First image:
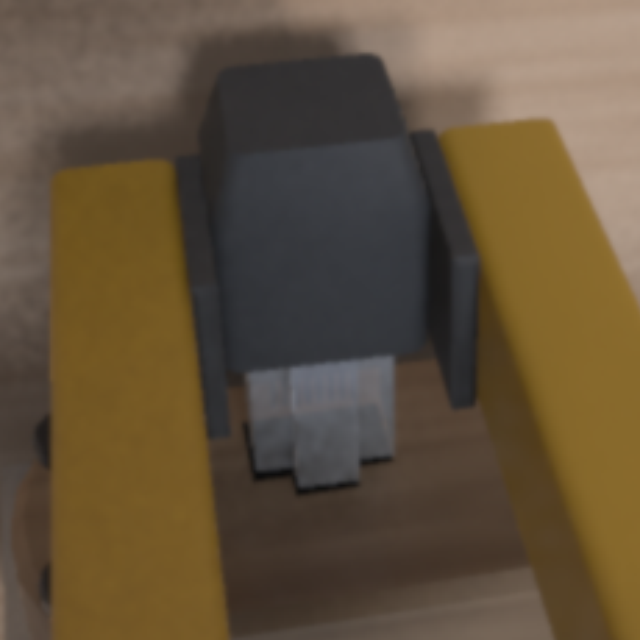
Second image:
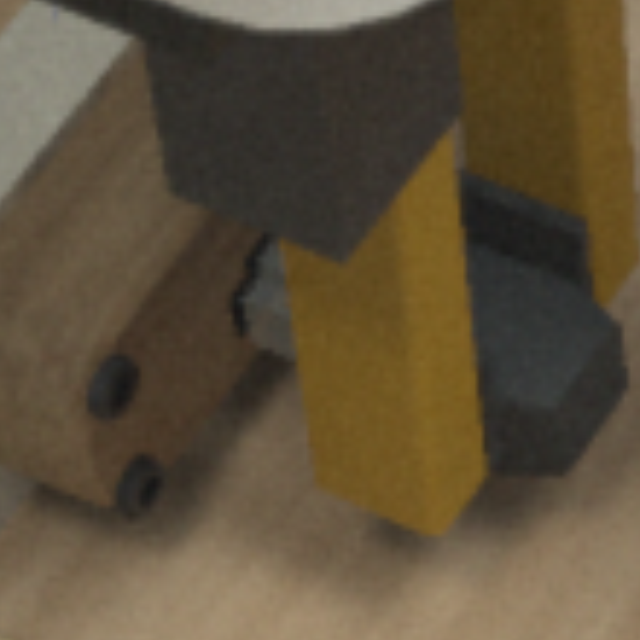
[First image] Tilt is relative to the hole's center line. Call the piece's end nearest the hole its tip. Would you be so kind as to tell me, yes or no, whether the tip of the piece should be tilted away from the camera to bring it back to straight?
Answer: No
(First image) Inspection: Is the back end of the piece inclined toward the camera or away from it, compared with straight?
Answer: The back end is inclined 2° toward the camera.
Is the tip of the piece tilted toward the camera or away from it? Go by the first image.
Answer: away
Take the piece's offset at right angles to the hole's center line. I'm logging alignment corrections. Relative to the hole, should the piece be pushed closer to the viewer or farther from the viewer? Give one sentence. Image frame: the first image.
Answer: It should be pushed farther from the viewer.
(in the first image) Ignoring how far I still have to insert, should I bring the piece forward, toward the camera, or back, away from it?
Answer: I should bring it back.
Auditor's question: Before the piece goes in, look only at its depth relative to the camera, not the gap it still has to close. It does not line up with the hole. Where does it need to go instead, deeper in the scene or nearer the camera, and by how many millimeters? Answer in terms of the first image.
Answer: Deeper in the scene, 1 mm
